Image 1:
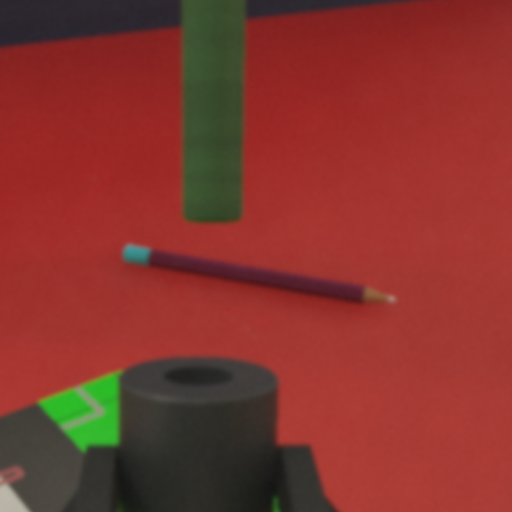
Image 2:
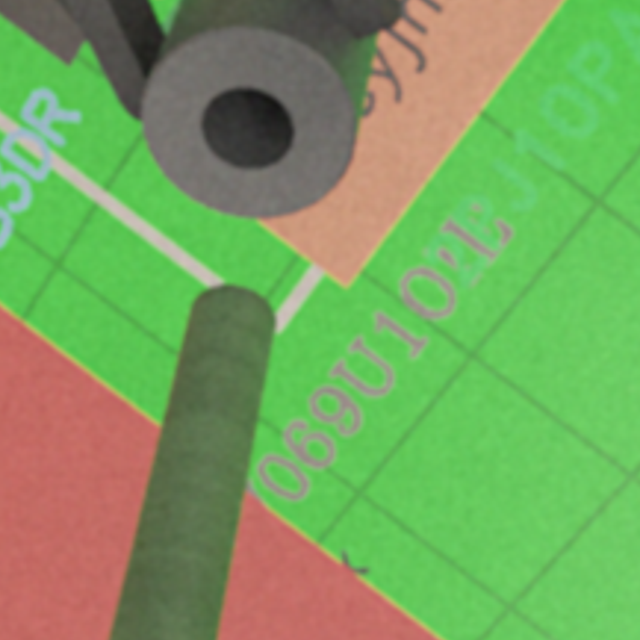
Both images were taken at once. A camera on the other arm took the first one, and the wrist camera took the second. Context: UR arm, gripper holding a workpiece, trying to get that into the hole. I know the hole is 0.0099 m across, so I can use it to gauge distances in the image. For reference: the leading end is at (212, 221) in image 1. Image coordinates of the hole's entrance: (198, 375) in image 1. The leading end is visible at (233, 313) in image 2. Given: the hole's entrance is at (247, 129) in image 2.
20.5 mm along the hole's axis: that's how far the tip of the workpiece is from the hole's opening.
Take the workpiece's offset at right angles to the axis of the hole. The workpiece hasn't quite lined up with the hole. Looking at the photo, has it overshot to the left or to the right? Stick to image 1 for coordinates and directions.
It has overshot to the right.
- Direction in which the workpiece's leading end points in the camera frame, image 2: [0.14, -0.69, 0.71]
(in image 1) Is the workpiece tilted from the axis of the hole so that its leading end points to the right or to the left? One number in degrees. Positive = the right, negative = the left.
0
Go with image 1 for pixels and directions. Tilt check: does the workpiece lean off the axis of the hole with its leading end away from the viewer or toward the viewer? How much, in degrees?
3 degrees toward
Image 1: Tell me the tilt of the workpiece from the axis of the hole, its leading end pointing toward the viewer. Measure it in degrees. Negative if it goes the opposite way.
3
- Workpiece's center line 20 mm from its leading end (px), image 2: (203, 454)
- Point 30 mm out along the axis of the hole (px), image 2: (195, 298)
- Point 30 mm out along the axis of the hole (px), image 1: (199, 157)
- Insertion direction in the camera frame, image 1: [0.00, 0.97, 0.25]
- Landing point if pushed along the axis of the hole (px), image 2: (265, 200)
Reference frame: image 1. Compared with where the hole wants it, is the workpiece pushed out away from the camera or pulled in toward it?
Pushed out
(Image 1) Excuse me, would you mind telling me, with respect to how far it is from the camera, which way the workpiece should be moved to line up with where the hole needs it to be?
Nearer the camera
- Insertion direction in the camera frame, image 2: [0.17, -0.65, 0.74]
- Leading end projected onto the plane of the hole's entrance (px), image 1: (211, 360)
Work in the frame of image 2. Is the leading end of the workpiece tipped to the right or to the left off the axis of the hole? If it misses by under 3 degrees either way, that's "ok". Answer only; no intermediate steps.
ok
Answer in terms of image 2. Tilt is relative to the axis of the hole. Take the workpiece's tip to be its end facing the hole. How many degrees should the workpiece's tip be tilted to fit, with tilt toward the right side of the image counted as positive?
2°
